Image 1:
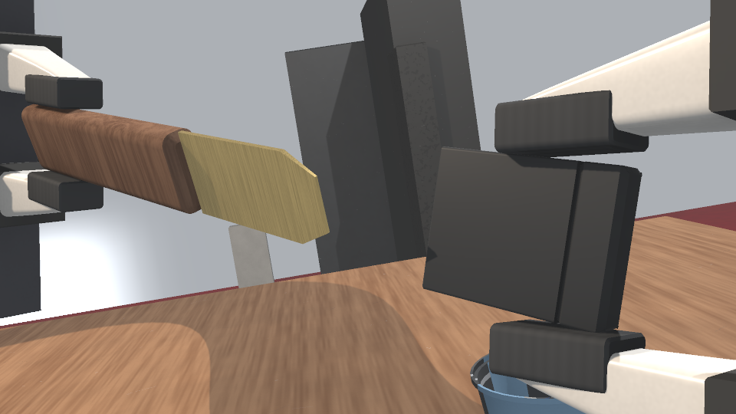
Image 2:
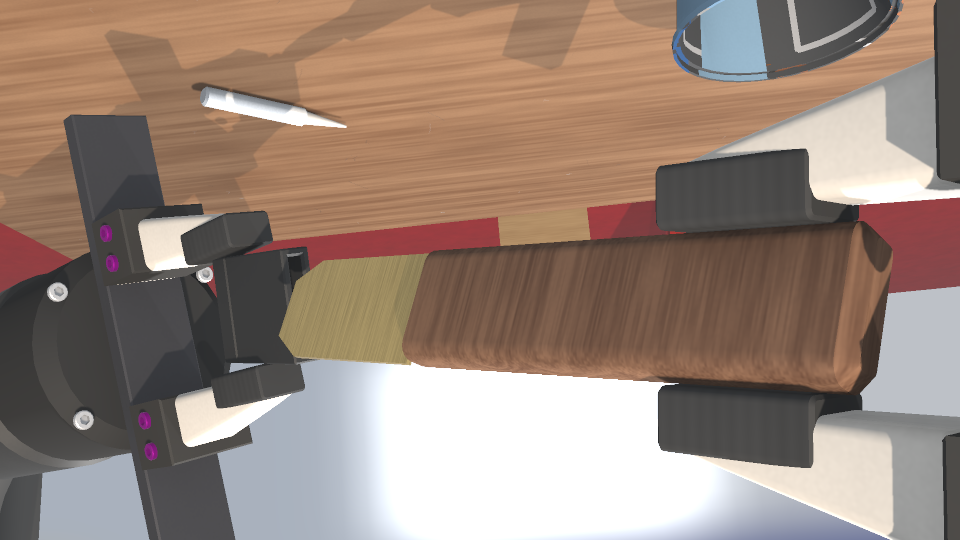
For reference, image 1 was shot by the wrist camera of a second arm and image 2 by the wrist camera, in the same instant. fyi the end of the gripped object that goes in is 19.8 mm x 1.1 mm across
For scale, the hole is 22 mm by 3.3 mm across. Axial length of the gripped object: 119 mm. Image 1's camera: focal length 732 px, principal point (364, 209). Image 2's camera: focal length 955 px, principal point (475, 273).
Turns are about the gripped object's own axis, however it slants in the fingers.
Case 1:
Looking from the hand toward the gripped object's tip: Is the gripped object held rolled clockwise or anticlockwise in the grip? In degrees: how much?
clockwise, 20.2°

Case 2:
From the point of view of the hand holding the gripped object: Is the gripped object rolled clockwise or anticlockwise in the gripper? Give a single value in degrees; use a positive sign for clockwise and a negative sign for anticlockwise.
20.2

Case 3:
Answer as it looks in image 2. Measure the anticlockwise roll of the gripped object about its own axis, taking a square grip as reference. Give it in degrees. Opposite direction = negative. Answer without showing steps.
-20.2

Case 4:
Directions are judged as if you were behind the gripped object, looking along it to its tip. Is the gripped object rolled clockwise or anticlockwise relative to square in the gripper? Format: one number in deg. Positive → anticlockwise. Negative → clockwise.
-20.2
